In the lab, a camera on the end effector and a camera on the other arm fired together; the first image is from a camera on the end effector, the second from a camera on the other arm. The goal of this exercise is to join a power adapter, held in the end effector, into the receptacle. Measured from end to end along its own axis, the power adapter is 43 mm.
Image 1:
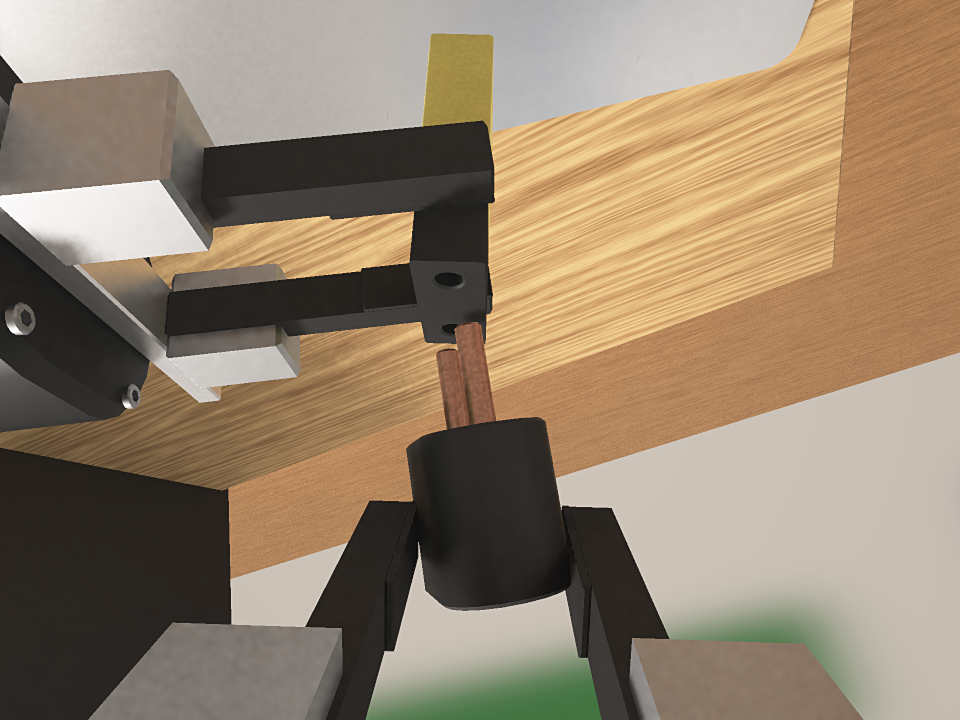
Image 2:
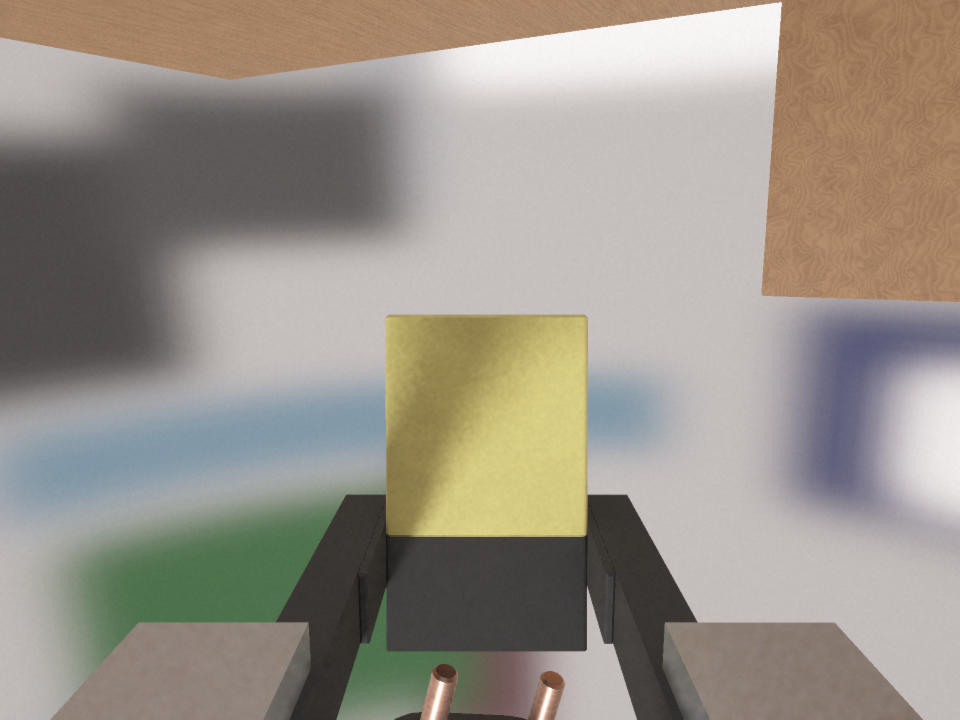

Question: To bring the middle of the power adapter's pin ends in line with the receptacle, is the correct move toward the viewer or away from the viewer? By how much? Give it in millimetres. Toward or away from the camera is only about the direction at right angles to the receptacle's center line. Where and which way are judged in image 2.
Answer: Toward, 1 mm

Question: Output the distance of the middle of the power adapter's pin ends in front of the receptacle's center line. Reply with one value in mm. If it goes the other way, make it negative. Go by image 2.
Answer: -1

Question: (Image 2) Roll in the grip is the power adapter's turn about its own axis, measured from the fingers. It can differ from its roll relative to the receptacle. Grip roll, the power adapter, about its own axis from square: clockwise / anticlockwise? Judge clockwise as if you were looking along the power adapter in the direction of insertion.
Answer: Clockwise

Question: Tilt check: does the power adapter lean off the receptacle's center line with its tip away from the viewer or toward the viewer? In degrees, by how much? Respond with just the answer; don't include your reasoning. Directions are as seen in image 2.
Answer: Toward, 11°

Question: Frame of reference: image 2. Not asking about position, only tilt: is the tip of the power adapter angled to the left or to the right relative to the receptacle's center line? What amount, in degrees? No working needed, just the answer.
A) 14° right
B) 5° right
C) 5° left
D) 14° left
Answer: A

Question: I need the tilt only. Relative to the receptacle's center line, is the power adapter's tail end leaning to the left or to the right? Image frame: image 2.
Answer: Left

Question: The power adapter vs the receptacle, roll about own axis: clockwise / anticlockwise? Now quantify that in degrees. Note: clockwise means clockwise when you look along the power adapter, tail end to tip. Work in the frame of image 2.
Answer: Clockwise, 13°
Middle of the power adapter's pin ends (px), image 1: x=456, y=338
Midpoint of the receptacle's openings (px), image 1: x=451, y=307
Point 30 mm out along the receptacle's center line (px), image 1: x=442, y=467
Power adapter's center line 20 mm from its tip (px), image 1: x=473, y=451
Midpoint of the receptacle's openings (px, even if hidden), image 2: x=486, y=633
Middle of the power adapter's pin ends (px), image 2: x=500, y=674
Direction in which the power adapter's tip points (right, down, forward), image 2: [0.23, -0.95, -0.21]
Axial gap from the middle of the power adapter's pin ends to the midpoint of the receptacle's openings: 7 mm
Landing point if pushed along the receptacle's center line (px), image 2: x=500, y=630
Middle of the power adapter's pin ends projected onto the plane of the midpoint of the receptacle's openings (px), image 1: x=458, y=301

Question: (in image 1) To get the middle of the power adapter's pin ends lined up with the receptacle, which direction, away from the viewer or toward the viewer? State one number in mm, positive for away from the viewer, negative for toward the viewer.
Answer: 2

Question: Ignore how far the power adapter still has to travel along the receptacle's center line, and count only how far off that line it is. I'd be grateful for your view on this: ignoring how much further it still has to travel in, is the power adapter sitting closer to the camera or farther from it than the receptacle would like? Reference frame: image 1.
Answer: closer

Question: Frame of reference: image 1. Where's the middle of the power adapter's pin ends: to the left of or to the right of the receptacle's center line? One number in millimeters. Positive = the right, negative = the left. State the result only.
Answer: 1

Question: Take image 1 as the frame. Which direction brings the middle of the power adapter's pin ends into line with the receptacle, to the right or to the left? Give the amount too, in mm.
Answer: Left, 1 mm
